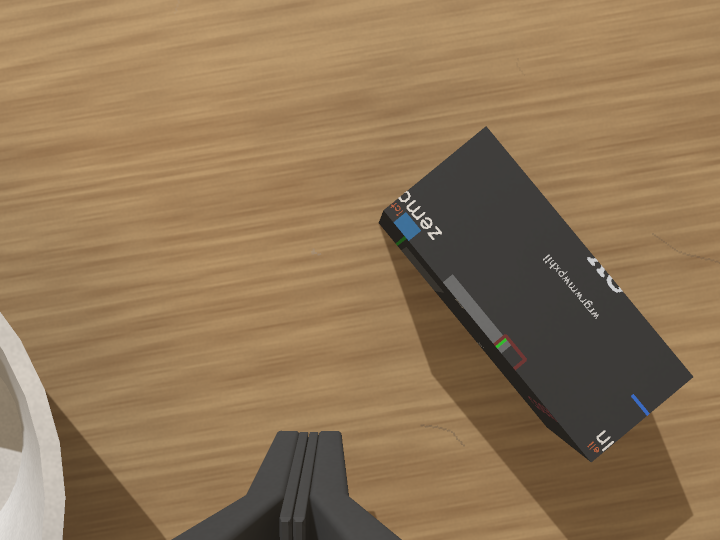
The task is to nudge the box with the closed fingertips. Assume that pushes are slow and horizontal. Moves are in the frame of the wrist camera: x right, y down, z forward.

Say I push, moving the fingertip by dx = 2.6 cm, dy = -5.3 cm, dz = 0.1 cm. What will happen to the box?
It slides, and turns clockwise by about 25° (seen from above).

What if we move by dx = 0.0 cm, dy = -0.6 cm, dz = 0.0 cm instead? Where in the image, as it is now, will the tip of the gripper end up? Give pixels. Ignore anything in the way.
(309, 439)

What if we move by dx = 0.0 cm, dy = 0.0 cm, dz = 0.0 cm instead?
(309, 468)
